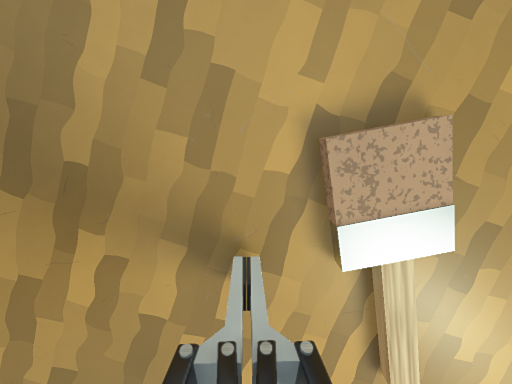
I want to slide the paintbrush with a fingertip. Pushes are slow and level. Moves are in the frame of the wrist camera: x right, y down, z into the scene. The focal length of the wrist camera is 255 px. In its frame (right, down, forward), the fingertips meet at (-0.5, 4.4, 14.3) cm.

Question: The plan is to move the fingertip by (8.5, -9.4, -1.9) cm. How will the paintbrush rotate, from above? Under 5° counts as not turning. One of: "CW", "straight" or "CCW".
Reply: CW
